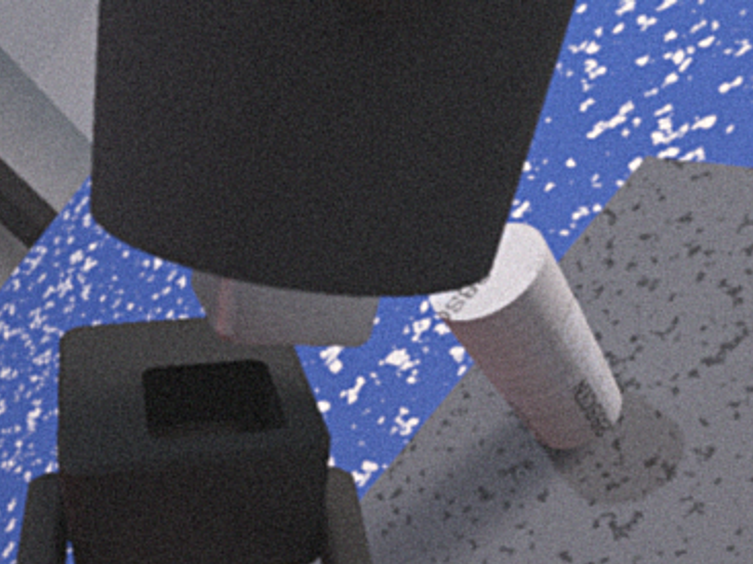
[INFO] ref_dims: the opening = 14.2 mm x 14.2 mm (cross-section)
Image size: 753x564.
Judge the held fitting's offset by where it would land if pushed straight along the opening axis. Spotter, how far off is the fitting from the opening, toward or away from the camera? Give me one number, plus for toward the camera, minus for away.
+6.6 mm

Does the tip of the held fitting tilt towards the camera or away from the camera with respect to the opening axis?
Towards

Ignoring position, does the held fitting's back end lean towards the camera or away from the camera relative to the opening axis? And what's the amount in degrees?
Away, 7 degrees

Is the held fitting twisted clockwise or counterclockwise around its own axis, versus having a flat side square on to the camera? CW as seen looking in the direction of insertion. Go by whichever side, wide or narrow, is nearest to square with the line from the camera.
Counterclockwise
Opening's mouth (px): (211, 396)
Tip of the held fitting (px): (276, 315)
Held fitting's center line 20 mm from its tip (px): (319, 67)
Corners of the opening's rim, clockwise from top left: (139, 367), (265, 357), (290, 429), (149, 441)
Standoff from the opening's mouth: 12.8 mm
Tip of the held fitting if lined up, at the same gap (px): (209, 283)
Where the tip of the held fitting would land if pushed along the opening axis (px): (271, 432)
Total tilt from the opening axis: 10 degrees
